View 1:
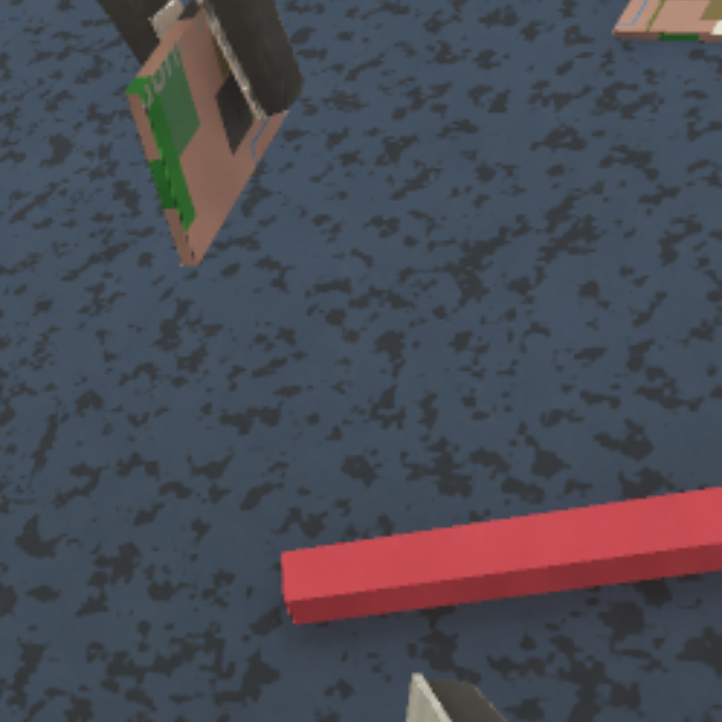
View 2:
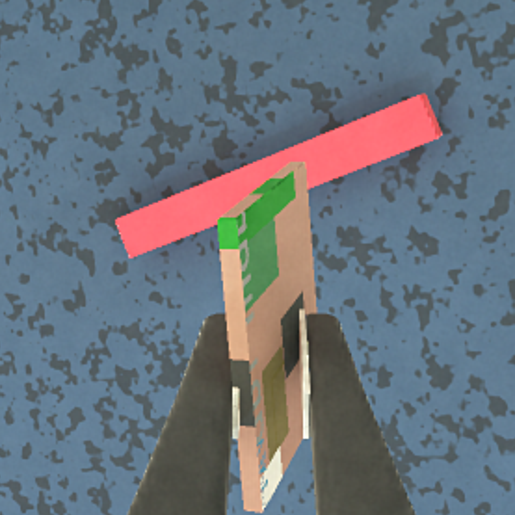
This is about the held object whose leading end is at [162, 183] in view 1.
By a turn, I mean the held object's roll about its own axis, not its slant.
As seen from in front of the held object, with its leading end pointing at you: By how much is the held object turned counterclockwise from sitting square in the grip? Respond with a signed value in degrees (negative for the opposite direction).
-19
